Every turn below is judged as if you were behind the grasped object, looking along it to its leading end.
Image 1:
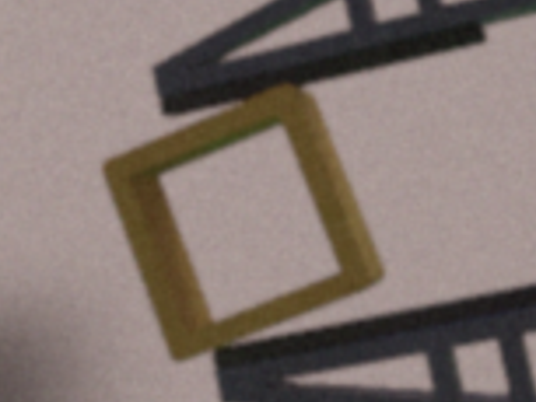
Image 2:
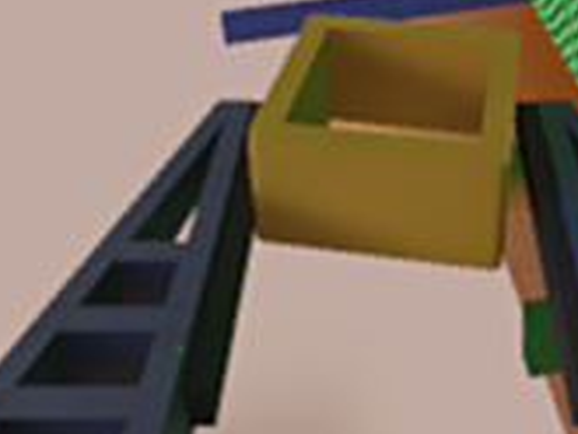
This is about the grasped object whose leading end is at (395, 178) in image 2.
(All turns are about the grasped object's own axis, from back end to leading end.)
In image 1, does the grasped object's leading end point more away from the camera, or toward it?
Toward
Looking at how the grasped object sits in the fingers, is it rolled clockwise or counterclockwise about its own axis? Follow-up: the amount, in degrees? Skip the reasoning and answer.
9° clockwise
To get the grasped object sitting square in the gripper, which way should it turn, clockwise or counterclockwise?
Counterclockwise
